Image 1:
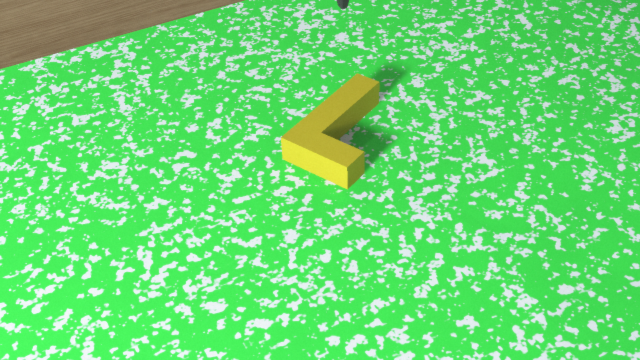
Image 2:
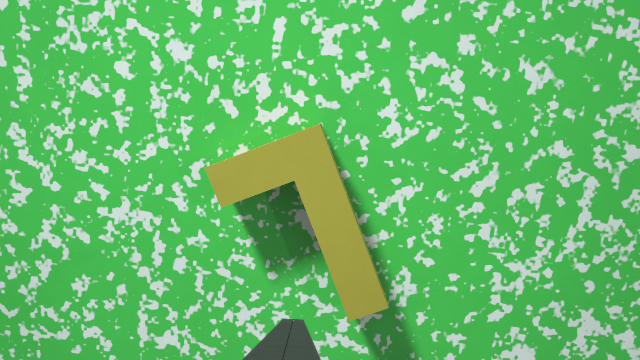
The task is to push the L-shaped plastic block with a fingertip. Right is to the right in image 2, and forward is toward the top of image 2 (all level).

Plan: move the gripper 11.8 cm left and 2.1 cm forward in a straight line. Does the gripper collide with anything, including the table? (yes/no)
no
